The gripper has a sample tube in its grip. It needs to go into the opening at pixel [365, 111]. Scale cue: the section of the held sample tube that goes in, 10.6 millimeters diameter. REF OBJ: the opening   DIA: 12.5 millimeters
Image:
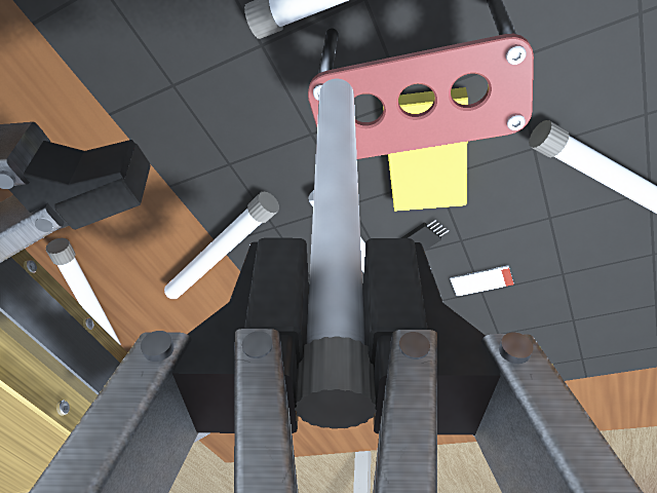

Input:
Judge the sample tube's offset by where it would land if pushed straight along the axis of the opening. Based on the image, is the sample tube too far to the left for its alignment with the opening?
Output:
Yes

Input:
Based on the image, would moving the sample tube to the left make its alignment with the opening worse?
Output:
Yes

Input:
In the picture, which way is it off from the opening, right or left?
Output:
left

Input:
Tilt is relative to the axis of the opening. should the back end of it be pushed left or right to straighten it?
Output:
left

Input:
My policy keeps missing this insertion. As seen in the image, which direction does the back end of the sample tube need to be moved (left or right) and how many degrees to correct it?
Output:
Left, 4 degrees

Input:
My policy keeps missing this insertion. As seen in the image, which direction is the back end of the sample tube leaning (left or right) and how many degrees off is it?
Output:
Right, 4 degrees

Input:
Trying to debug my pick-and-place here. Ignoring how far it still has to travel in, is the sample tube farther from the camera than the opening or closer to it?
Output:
Closer

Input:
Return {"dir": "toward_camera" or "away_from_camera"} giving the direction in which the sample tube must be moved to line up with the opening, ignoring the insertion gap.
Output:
{"dir": "away_from_camera"}

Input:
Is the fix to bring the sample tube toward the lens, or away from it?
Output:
Away from the lens, 14.7 mm.
